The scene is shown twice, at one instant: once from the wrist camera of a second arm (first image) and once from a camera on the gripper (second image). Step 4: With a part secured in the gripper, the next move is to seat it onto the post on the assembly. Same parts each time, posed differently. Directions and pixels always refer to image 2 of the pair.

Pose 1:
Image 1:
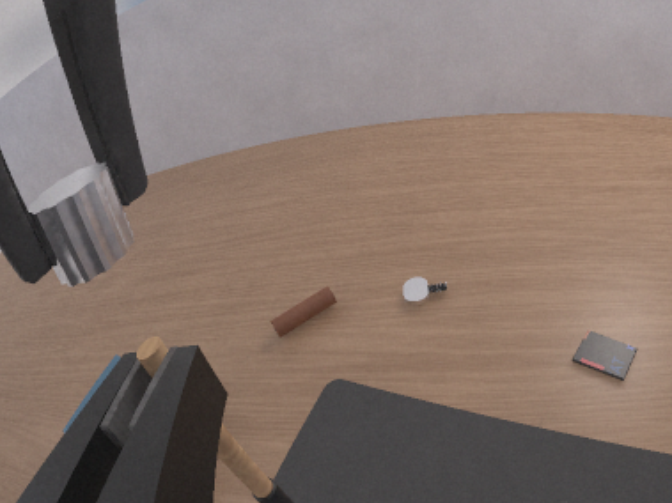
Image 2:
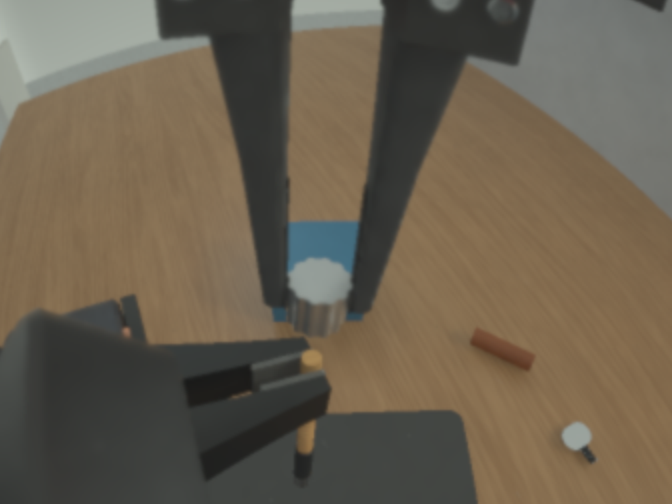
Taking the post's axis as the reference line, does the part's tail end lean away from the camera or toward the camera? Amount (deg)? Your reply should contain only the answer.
Toward, 5°
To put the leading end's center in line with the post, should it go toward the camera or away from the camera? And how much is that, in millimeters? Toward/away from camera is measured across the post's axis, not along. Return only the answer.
Away, 4 mm
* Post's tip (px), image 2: x=312, y=357
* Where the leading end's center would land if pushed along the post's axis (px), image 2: x=311, y=367

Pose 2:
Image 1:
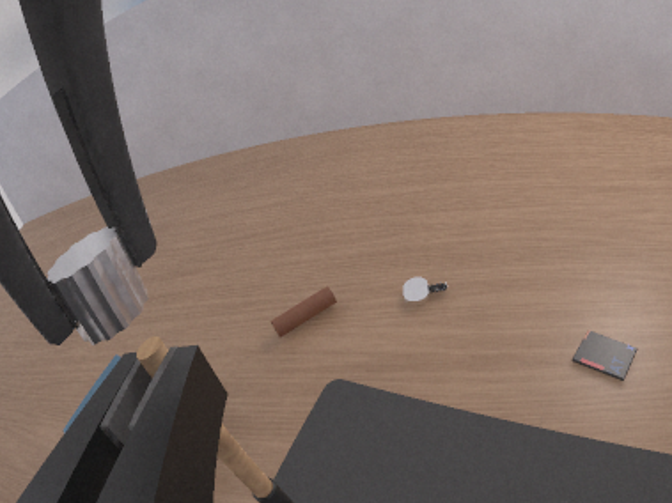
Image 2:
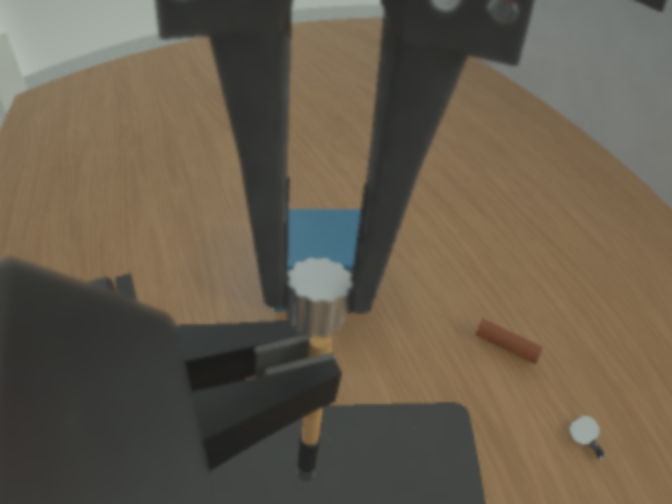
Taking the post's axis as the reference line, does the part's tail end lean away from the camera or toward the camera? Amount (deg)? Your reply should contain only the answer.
Toward, 2°
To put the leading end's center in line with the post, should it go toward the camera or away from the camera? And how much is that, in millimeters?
Away, 1 mm
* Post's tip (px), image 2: x=320, y=340
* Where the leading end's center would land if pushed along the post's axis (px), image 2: x=313, y=342

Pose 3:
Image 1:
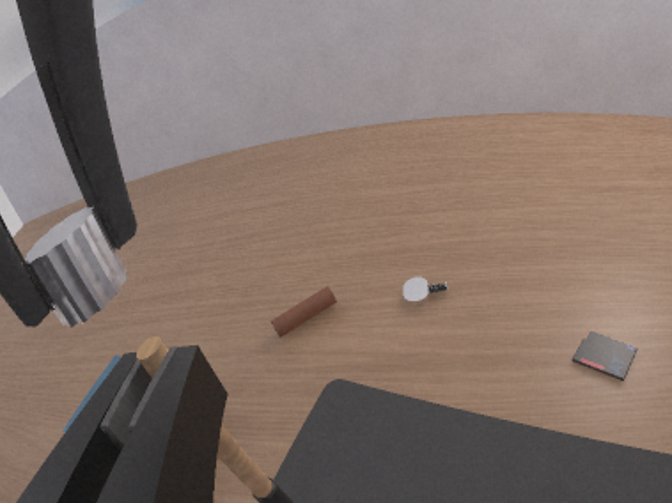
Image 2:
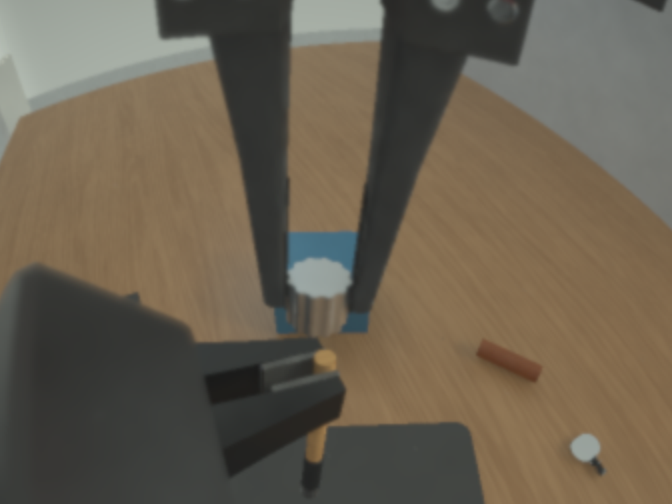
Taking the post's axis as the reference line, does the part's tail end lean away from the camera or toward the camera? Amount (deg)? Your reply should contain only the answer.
0°
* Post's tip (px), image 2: x=325, y=357
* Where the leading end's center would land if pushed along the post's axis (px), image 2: x=313, y=357

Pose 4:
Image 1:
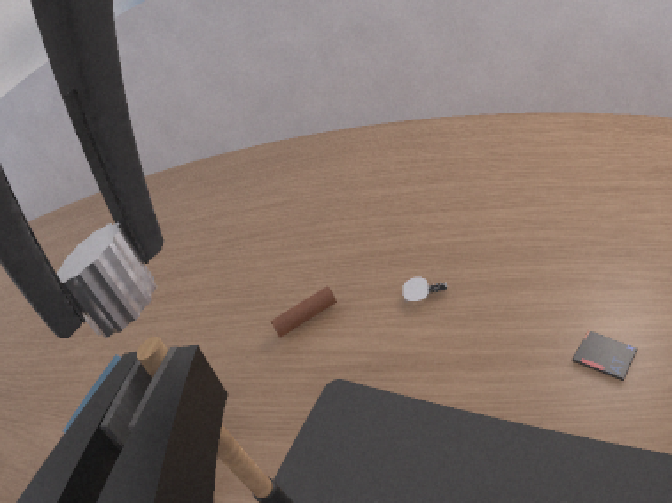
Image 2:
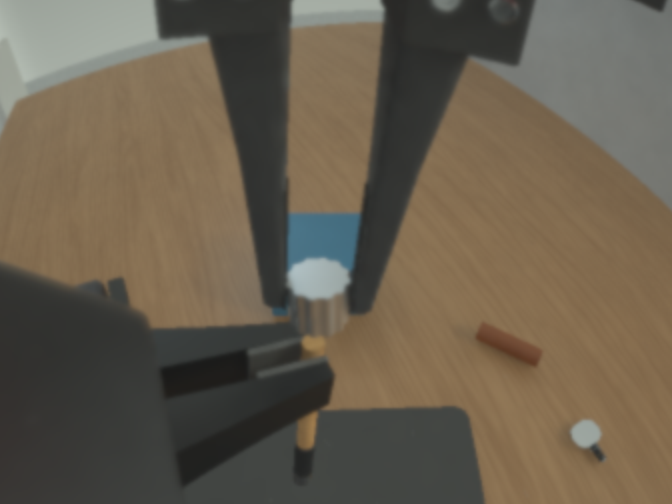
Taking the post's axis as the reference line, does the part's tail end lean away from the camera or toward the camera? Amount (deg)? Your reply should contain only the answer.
0°
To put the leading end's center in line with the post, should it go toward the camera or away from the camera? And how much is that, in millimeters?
Toward, 1 mm
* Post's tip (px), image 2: x=313, y=342
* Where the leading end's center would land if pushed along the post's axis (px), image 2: x=317, y=340

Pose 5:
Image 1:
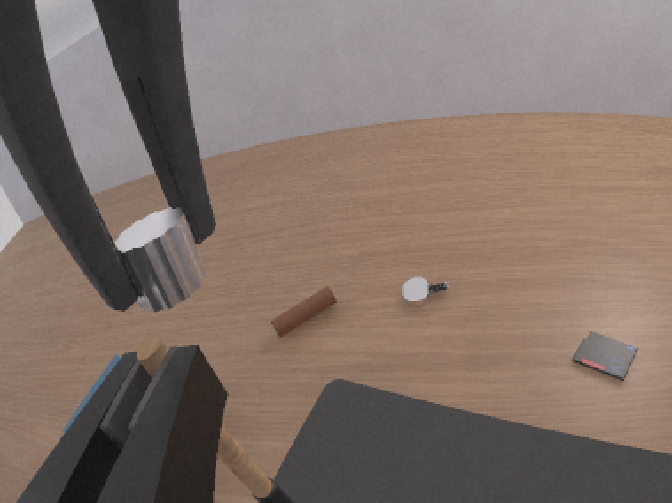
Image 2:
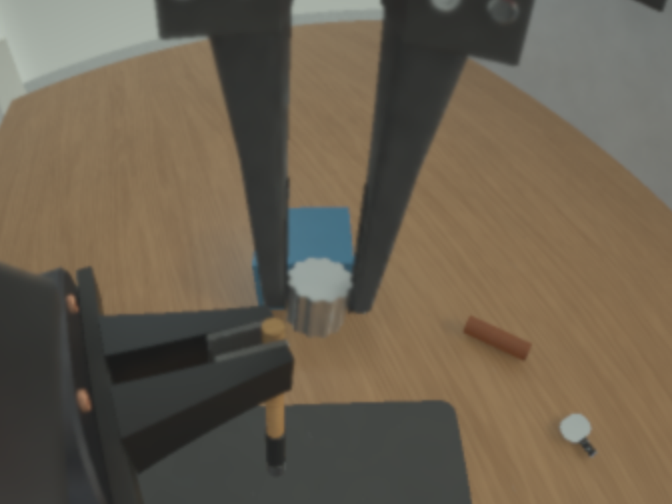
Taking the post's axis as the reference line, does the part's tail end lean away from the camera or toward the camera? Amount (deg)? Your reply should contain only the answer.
Toward, 2°
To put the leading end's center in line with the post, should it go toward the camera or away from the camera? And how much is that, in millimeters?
Away, 2 mm
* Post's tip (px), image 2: x=273, y=326
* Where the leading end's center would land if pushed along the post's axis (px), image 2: x=313, y=331

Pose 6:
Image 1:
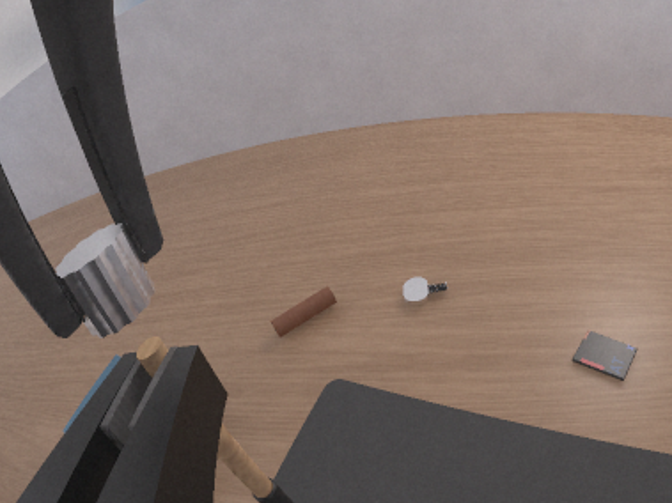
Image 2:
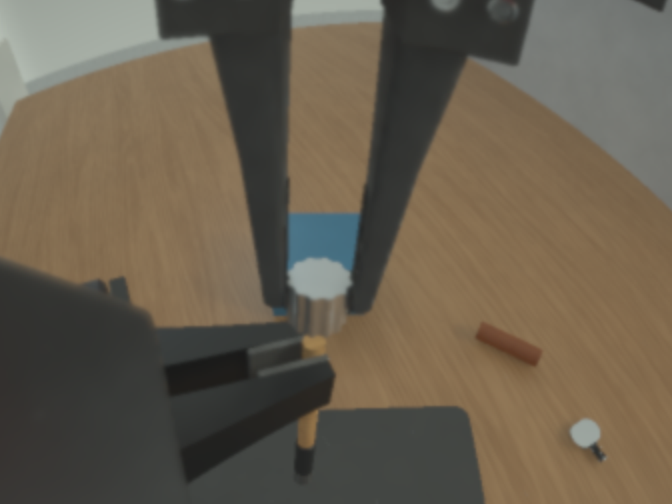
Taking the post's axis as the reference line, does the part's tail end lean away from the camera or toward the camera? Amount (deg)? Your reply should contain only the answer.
0°
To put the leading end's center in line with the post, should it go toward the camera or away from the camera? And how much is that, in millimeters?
0 mm
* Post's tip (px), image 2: x=314, y=341
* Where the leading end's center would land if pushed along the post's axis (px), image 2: x=314, y=341
